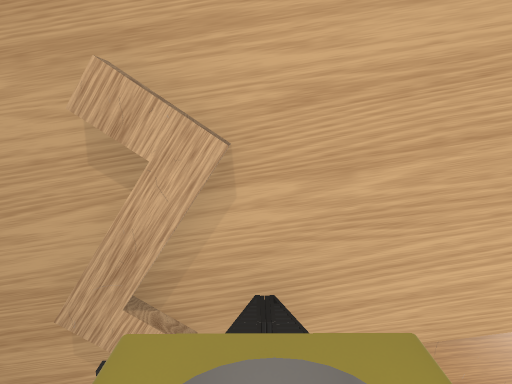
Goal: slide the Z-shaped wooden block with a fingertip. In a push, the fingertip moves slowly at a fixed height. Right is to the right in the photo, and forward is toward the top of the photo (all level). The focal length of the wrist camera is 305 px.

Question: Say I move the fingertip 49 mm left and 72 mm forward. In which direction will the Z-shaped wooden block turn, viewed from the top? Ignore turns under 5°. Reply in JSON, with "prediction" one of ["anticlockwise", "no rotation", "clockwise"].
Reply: {"prediction": "anticlockwise"}

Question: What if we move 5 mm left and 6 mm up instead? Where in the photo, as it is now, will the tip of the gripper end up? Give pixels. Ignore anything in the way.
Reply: [254, 312]
